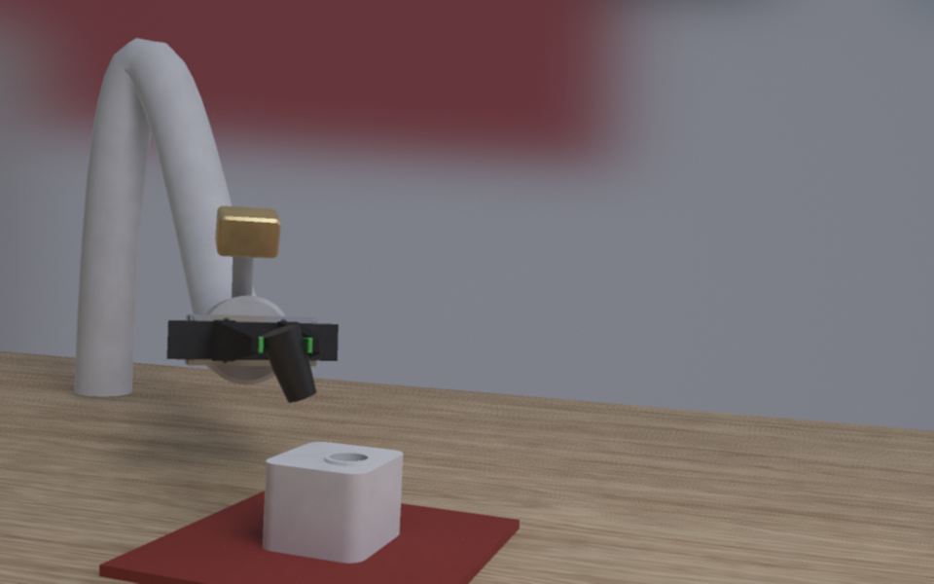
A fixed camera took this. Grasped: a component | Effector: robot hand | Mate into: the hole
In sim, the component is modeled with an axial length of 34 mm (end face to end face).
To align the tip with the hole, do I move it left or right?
right
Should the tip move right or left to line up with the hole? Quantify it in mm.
right, 23.6 mm
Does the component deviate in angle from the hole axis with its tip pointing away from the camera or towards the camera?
away
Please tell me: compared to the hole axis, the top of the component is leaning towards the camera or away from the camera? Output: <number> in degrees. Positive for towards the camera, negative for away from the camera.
4
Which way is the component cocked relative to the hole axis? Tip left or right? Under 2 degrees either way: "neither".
right
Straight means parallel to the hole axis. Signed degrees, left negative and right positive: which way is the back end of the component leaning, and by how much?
-21°
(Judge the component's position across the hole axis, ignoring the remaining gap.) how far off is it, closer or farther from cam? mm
farther, 16.0 mm
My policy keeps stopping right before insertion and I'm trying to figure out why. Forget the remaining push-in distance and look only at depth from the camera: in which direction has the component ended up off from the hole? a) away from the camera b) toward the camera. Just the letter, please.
a
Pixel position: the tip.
(302, 396)
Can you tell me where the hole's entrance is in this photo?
(348, 457)
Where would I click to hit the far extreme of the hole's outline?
(348, 452)
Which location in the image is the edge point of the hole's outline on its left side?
(329, 456)
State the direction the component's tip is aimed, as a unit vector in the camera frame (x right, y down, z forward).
[0.30, 0.94, 0.15]
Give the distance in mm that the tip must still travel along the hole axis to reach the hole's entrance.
25.7 mm
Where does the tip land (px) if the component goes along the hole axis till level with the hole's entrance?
(300, 448)
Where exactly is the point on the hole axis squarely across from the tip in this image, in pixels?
(351, 403)
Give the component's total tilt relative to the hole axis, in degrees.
21 degrees
